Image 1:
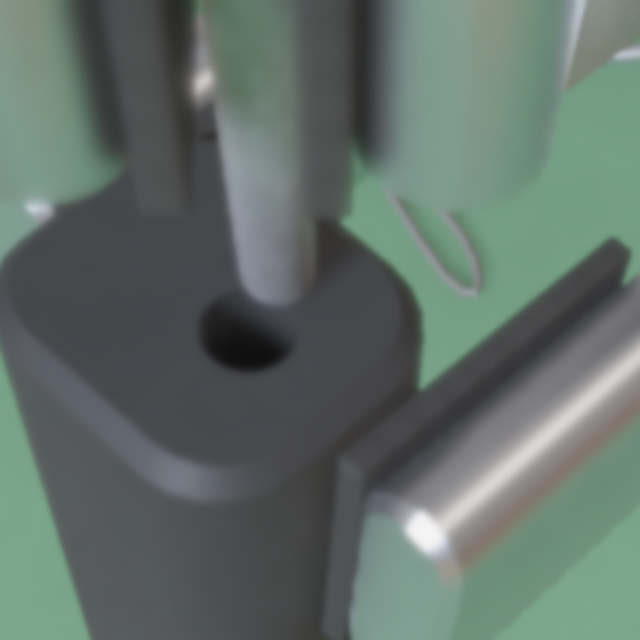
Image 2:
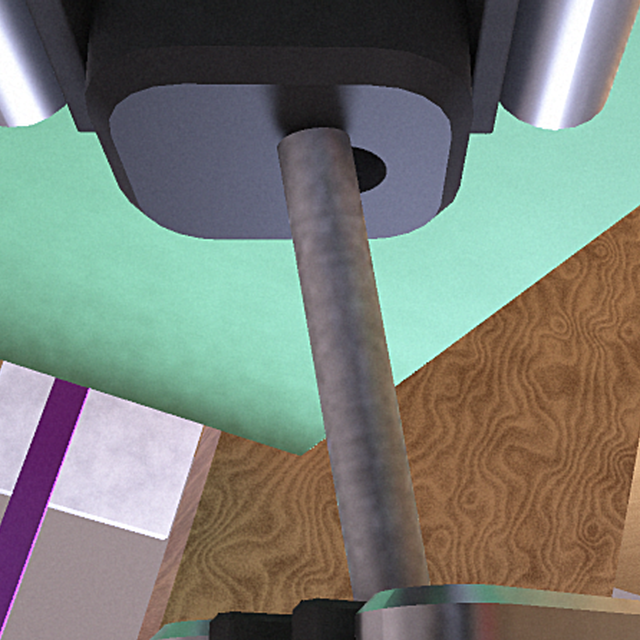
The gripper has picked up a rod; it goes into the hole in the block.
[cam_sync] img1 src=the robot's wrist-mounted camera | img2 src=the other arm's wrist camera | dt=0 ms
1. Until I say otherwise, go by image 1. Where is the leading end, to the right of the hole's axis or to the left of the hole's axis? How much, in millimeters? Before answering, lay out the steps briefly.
Leading end at (278, 269), hole at (248, 330)
Gap along the axis ≈ 0.6 mm
Pushed straight in, it lands at (278, 275)
Its miss has a component of 33.2 px to the right
Scale that way ≈ 16.26 px/mm
Offset = 33.2 / 16.26 = 2.0 mm
Answer: right, 2.0 mm
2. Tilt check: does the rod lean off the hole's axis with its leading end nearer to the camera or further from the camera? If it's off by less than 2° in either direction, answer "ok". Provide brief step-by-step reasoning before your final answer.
If it were straight, the rod would be seen about 37° from end-on
It's seen about 24° from end-on
Its back end leans 37 - 24 = 13° nearer to the camera, so its leading end points further from the camera
Answer: further
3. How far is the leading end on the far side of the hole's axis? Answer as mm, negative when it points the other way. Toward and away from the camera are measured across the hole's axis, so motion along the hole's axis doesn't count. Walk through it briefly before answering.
Image 1: leading end at (278, 269), hole at (248, 330)
Image 2: leading end at (313, 144), hole at (340, 171)
Let g be the gap along the axis, d the offset away from image 1's camera, and s the offset to the right in image 1
s ≈ 2.0 mm
In image 1 it looks 3.6 mm out along the axis: 0.58 g + 0.82 d - 0.01 s = 3.6
In image 2 it looks -1.7 mm out along the axis: 0.85 g - 0.35 d - 0.39 s = -1.7
Solving: g = 0.6 mm, d = 4.0 mm
Answer: 4.0
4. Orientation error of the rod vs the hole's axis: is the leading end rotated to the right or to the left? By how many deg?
right, 1°
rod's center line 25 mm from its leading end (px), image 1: (256, 47)
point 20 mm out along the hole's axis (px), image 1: (231, 96)
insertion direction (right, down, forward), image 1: [-0.08, 0.39, 0.92]
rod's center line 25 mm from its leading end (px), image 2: (382, 537)
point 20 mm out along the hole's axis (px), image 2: (345, 458)
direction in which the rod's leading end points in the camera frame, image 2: [-0.18, -0.98, 0.13]
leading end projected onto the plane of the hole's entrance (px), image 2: (313, 135)
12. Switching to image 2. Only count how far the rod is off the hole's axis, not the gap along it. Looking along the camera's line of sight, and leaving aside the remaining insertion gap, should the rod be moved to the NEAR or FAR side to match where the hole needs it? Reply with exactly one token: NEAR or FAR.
FAR
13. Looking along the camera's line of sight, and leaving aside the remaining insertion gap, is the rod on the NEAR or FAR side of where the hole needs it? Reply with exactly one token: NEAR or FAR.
NEAR
